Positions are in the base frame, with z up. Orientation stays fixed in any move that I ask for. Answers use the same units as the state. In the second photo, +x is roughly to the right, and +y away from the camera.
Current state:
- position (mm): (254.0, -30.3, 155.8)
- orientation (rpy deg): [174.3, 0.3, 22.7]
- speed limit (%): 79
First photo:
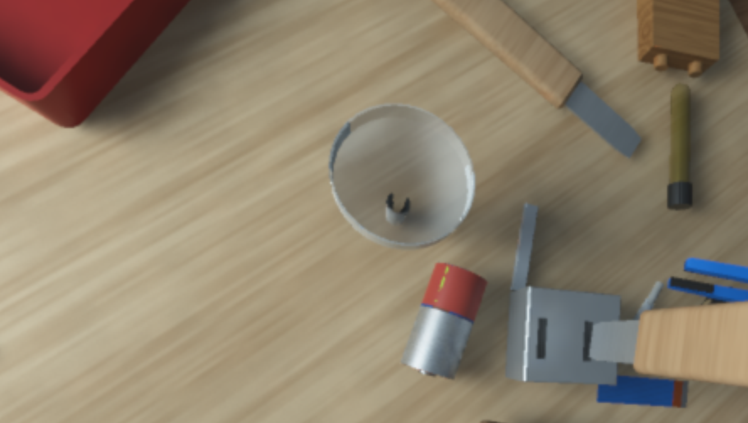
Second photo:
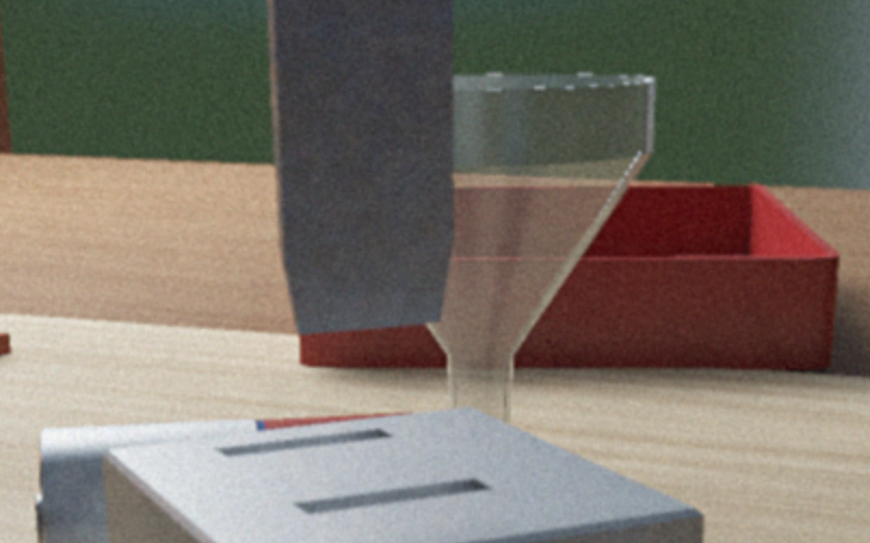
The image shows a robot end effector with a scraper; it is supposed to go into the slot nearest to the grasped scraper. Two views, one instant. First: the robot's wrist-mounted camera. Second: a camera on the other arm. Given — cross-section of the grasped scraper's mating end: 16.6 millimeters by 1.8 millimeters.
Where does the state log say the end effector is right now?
(254.0, -30.3, 155.8)
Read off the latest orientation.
[174.3, 0.3, 22.7]
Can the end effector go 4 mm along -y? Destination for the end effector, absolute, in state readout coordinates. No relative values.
(254.0, -34.3, 155.8)
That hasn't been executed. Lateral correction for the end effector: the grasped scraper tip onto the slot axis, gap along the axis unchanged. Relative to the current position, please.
(1.7, -4.5, 0.0)
